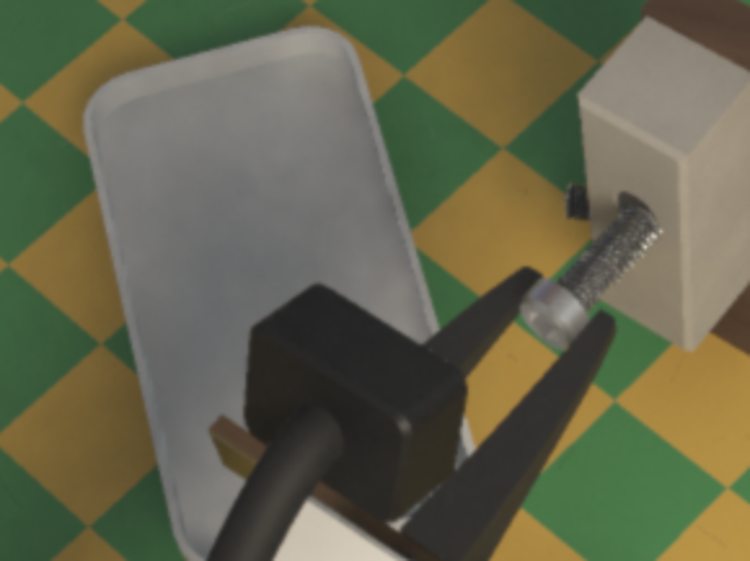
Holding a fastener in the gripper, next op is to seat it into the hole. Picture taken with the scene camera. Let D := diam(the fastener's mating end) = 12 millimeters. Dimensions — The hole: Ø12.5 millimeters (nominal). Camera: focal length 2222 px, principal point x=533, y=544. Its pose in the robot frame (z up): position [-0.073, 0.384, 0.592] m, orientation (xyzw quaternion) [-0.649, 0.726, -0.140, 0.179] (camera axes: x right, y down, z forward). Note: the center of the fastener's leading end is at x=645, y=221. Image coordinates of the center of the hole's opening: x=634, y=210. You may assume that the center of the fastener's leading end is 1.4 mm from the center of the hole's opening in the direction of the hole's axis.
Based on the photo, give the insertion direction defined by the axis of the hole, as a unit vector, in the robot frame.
[0.74, -0.68, 0.00]
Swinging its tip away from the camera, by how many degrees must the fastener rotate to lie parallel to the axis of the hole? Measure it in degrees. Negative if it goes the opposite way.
2
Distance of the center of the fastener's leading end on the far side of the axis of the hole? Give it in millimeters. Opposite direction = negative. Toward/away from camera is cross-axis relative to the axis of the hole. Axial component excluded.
-2
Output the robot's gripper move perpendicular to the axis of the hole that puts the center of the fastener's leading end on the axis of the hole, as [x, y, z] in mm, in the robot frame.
[3.0, 3.2, -0.5]
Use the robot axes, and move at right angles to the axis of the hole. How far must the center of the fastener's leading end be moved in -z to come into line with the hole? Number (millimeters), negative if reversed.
1
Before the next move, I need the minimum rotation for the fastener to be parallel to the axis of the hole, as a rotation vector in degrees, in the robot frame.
[0, 0, 4]
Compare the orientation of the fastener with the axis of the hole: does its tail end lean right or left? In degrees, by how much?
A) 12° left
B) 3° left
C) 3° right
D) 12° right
B
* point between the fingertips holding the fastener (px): x=572, y=295
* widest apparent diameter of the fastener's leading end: 44 px
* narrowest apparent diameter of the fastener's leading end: 18 px
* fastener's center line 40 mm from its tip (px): x=545, y=324
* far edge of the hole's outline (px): x=628, y=218
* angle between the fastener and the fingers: 4°
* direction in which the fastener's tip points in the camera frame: [0.65, -0.70, 0.28]
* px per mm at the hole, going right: 3.8
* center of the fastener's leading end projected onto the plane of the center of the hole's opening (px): x=648, y=217
